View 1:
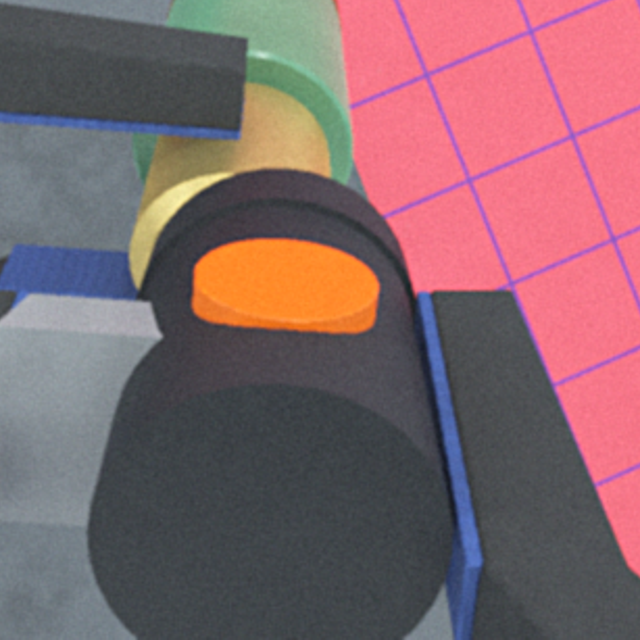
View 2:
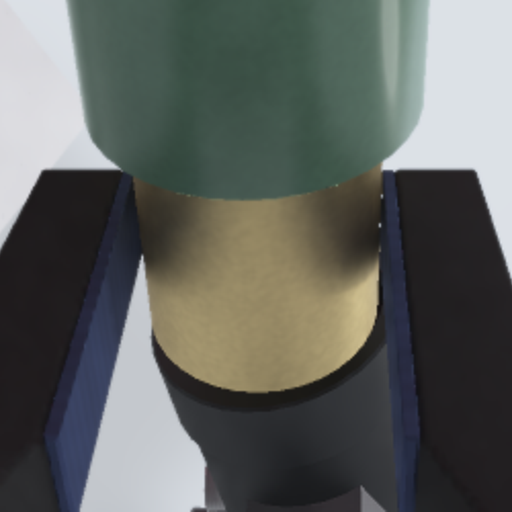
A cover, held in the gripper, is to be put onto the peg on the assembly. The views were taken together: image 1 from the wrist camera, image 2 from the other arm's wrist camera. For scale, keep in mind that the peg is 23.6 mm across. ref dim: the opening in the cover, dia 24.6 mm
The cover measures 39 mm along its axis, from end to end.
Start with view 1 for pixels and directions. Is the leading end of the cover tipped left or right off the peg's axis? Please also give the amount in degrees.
1° right
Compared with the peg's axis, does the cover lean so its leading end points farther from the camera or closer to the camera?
farther
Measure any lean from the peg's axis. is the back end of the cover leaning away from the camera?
no
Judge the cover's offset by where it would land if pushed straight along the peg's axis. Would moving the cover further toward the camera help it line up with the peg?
No
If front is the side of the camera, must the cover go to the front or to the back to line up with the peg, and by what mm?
To the back, 1 mm.
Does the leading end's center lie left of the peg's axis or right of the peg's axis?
right
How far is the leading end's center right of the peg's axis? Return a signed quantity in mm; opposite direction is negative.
+5
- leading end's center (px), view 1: (277, 291)
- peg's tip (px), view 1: (231, 273)
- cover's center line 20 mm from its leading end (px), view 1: (274, 392)
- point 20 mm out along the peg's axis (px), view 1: (220, 399)
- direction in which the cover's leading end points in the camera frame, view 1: [0.00, -0.30, 0.95]
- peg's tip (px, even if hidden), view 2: (265, 312)
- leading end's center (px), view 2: (275, 301)
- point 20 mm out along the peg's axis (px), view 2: (270, 436)
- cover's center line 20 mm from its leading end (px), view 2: (311, 420)
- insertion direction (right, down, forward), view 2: [0.00, -0.87, -0.49]
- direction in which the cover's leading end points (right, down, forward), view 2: [-0.19, -0.86, -0.47]
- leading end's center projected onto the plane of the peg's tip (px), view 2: (274, 276)
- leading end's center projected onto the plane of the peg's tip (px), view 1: (278, 270)
